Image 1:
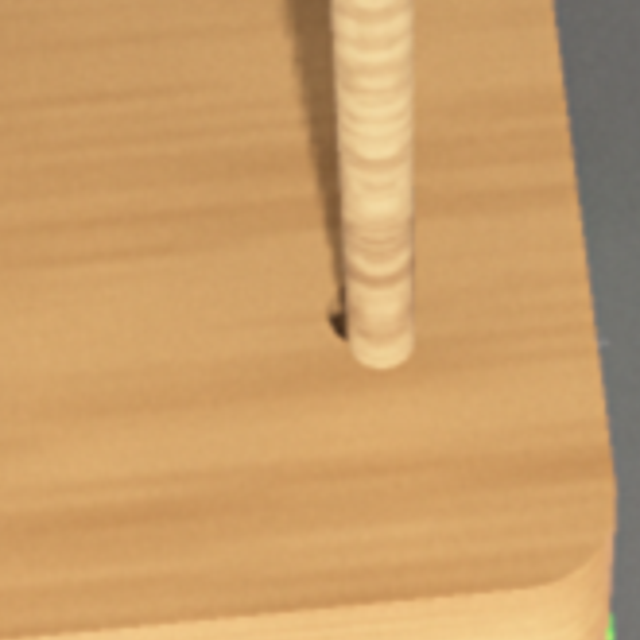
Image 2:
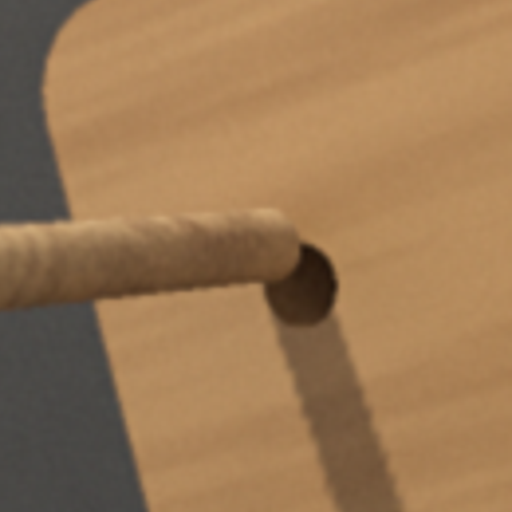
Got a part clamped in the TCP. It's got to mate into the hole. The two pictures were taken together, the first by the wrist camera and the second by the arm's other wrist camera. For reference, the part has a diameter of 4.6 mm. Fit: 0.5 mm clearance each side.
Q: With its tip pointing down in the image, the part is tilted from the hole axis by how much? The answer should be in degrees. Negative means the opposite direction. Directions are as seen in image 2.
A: 0
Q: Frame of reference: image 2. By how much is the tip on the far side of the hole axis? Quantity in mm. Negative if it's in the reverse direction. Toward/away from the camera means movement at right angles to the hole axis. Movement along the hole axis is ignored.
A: 1
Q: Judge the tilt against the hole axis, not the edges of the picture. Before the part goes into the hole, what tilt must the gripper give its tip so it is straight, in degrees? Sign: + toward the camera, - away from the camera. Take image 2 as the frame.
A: -2°
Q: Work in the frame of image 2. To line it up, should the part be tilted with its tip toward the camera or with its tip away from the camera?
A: Tilt it 2° with its tip away from the camera.
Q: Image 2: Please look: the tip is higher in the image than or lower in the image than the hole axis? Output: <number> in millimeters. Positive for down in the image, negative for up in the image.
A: -3
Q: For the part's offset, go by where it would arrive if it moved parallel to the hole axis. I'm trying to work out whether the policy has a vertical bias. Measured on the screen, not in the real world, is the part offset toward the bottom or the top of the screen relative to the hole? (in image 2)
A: Top
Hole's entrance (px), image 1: (367, 311)
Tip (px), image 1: (381, 338)
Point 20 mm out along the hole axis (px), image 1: (349, 143)
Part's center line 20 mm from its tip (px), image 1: (376, 169)
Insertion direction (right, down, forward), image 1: [0.02, 0.33, 0.94]
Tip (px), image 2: (269, 245)
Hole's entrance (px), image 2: (300, 285)
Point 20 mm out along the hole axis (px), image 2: (123, 303)
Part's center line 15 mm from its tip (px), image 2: (130, 257)
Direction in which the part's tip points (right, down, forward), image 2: [0.50, -0.06, 0.87]
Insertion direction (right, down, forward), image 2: [0.46, -0.05, 0.88]
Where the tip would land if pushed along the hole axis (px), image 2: (278, 244)
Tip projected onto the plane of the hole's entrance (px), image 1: (382, 347)
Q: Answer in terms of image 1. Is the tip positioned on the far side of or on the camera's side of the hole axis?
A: Camera's side
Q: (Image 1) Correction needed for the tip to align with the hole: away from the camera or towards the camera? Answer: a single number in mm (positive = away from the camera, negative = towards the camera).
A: 3
